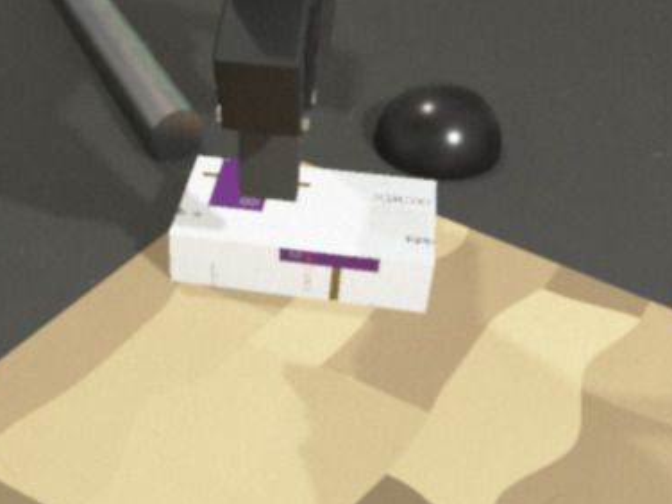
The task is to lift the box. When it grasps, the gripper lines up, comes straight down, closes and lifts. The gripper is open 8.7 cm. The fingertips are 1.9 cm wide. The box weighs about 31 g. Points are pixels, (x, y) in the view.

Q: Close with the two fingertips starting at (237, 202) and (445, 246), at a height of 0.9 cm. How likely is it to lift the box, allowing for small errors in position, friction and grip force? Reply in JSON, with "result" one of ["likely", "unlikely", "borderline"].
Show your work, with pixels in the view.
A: Way in: a finger hits the box at (227, 187).
Answer: {"result": "unlikely"}
